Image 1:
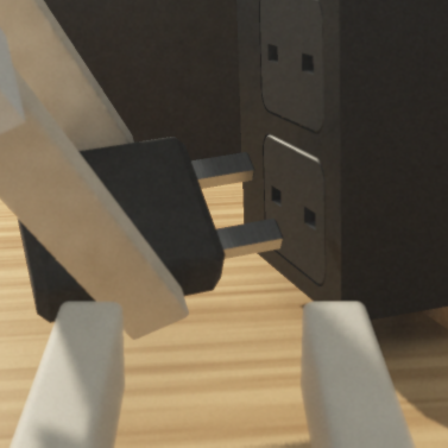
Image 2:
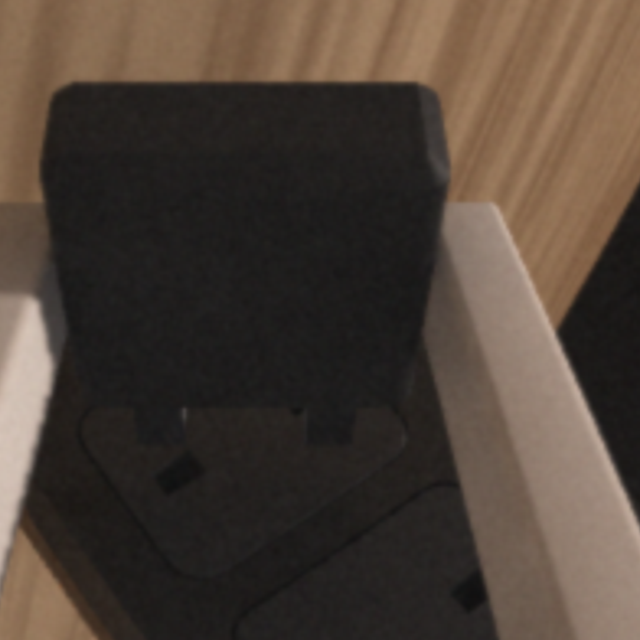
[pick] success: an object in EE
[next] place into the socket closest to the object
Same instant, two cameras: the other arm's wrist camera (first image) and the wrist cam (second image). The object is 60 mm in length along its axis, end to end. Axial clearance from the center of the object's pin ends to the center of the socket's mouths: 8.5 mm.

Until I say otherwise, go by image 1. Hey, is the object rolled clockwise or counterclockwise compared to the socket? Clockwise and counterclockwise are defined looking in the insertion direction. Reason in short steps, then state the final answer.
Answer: Across its tip, its midline runs from (247, 156) to (283, 243)
Matched to the socket, that would run from (246, 184) to (284, 213)
So it's rolled about 36° clockwise
=> Clockwise
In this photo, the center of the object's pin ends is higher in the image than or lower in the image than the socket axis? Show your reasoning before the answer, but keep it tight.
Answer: Tip at (264, 198), socket at (292, 206)
Gap along the axis ≈ 8.5 mm
Pushed straight in, it lands at (295, 194)
Its miss has a component of 11.7 px up in the image
Scale that way ≈ 3.94 px/mm
Offset = 11.7 / 3.94 = 3.0 mm
=> Higher
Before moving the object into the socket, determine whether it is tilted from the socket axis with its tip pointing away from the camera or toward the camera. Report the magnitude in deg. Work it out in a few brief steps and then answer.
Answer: If it were straight, the object would be seen about 70° from end-on
It's seen about 73° from end-on
Its back end leans 73 - 70 = 3° away from the camera, so its tip points toward the camera
=> Toward, 3 degrees
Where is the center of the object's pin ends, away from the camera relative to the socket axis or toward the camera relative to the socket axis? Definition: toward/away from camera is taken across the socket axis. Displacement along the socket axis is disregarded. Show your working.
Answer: Image 1: tip at (264, 198), socket at (292, 206)
Image 2: tip at (244, 435), socket at (242, 433)
Let g be the gap along the axis, d the offset away from image 1's camera, and s the offset downward in image 1
s ≈ -3.0 mm
In image 1 it looks 6.6 mm out along the axis: 0.93 g + 0.37 d = 6.6
In image 2 it looks 0.3 mm across the axis (right is positive): 0.59 d - 0.81 s = 0.3
Solving: g = 8.5 mm, d = -3.6 mm
=> Toward
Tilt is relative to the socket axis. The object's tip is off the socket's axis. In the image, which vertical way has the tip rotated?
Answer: Up
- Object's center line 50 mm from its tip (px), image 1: (65, 233)
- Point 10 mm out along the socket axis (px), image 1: (255, 211)
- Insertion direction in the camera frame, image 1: [0.95, -0.11, 0.30]
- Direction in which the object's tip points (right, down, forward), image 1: [0.95, -0.16, 0.25]
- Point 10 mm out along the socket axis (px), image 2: (243, 399)
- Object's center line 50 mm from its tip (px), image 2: (244, 185)
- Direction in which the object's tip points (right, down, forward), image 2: [0.00, 0.76, 0.64]
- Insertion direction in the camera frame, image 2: [-0.01, 0.72, 0.69]
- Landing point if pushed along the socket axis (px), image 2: (244, 462)
